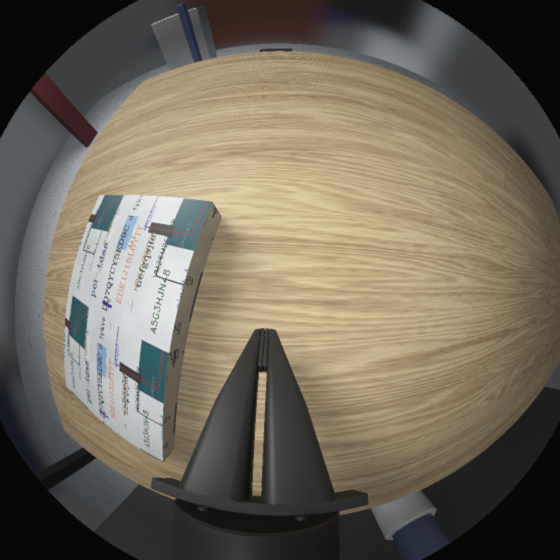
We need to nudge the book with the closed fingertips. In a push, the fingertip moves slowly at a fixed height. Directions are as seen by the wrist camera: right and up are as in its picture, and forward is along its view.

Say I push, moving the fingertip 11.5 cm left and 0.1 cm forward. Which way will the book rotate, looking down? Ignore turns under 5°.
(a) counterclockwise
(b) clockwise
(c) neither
c
